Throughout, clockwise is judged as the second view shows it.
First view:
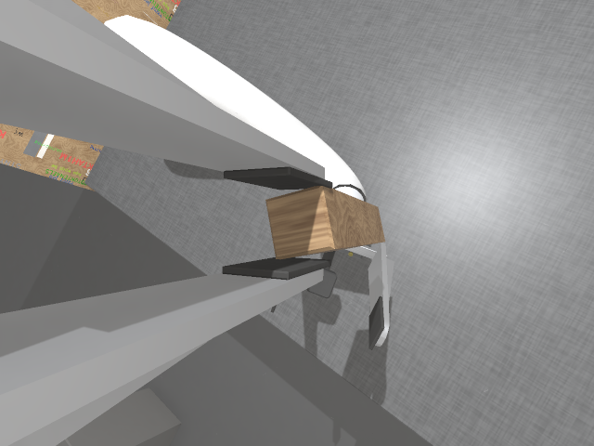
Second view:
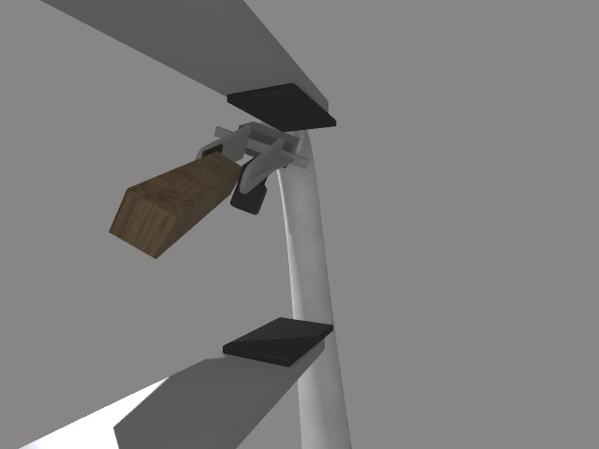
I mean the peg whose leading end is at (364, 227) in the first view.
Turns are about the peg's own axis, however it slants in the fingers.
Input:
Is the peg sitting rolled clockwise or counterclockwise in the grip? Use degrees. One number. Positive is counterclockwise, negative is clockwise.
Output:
-13
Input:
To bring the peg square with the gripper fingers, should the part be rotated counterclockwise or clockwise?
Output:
Counterclockwise
